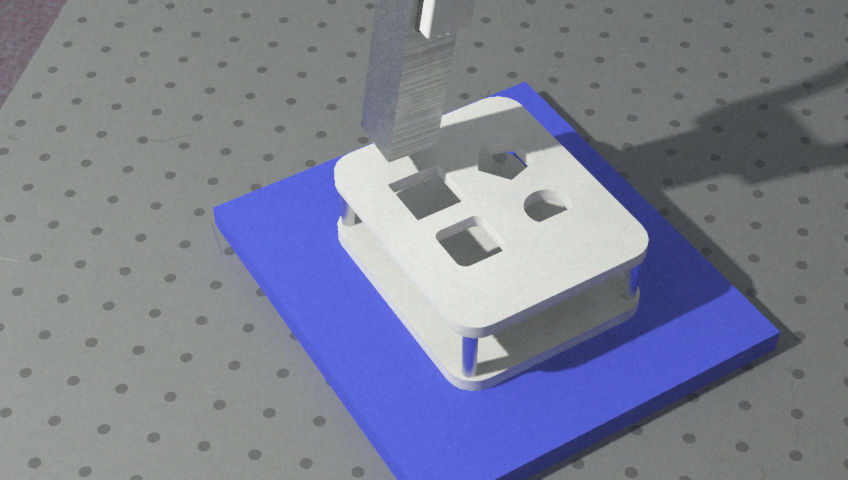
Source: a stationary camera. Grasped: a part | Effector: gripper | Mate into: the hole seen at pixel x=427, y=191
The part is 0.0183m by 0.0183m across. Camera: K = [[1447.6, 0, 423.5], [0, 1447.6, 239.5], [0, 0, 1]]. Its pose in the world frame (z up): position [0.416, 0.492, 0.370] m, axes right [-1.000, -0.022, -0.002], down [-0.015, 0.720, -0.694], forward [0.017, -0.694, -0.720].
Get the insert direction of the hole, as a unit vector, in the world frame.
[0.00, 0.00, -1.00]
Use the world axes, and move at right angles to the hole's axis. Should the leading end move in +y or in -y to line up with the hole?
+y
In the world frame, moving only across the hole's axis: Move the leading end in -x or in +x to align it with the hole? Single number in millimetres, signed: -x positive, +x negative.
9.9
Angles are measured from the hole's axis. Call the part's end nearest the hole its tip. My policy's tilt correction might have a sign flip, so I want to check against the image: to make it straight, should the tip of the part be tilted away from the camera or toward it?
The tip should be tilted toward the camera.
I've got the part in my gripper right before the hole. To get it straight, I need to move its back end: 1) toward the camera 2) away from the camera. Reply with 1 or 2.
2
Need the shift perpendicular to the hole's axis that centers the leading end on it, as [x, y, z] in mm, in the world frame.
[-9.9, 13.4, 0.0]
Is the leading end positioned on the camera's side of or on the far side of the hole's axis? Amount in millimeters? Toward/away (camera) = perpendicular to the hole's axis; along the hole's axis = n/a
13.7 mm to the far side
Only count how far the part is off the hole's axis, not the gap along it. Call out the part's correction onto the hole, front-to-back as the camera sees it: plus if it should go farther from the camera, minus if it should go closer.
-13.7 mm
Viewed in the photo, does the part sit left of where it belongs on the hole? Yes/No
Yes
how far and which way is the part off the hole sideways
9.4 mm left
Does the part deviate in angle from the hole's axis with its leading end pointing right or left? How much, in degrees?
7° left
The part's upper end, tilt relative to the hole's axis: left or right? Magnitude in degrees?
7° right
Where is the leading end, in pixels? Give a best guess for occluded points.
(398, 135)
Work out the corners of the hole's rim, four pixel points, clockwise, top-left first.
(387, 184), (437, 163), (468, 198), (417, 220)
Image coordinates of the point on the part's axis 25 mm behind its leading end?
(406, 80)
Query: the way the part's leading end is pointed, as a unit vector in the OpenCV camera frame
[-0.12, 0.64, 0.76]
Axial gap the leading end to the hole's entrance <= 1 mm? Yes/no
no
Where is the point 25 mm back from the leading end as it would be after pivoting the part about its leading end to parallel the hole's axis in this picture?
(397, 76)
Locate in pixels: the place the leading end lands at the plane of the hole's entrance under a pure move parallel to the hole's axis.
(399, 163)
